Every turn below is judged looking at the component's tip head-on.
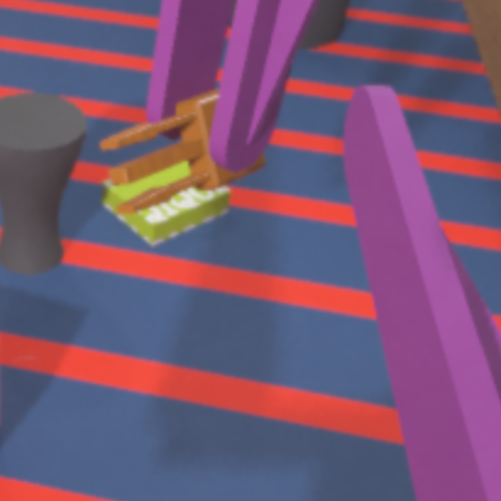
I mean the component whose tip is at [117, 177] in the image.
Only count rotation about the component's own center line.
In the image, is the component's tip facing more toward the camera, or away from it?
Toward
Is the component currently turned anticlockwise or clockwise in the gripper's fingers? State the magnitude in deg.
Anticlockwise, 30 degrees
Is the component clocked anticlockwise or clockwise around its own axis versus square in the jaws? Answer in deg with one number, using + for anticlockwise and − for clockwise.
30
